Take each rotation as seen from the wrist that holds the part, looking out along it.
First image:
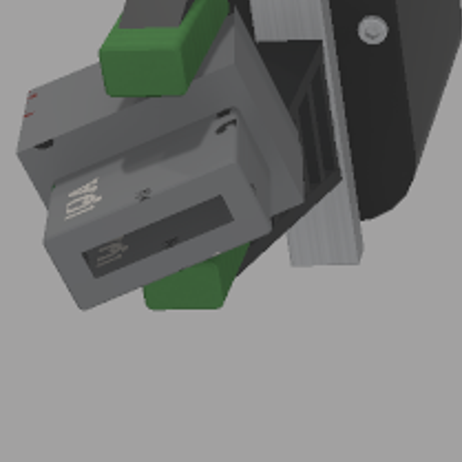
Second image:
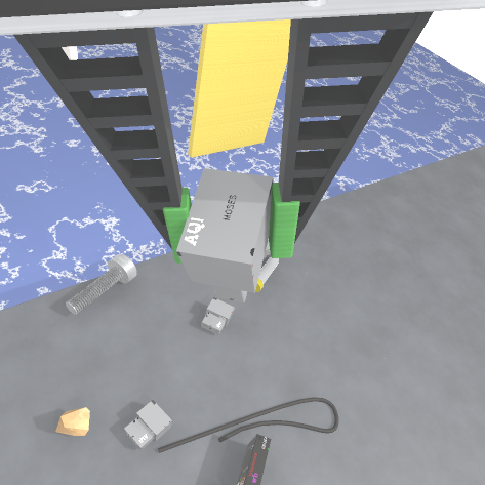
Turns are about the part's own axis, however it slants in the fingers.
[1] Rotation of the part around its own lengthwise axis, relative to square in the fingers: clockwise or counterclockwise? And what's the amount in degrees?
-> 16 degrees clockwise
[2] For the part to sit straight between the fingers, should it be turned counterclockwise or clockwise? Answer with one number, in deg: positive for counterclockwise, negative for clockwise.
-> 16
